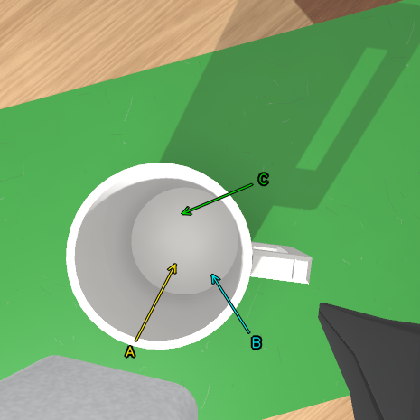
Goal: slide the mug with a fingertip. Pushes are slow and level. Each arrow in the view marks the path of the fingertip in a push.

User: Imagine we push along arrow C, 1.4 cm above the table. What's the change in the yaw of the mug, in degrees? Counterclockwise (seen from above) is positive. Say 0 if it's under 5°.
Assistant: 29
